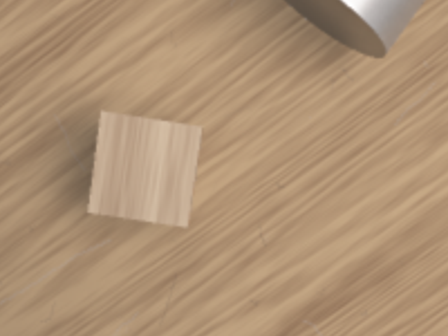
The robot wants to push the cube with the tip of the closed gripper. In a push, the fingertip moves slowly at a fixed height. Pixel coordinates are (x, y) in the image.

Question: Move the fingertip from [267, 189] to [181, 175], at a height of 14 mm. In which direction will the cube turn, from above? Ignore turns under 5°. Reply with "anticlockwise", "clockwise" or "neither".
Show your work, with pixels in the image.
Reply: In the image, it goes mostly left.
The center of mass is at [148, 170].
The push's line passes through the center of mass.
Pushing left, through the center of mass, slides it with almost no turn.
Answer: neither
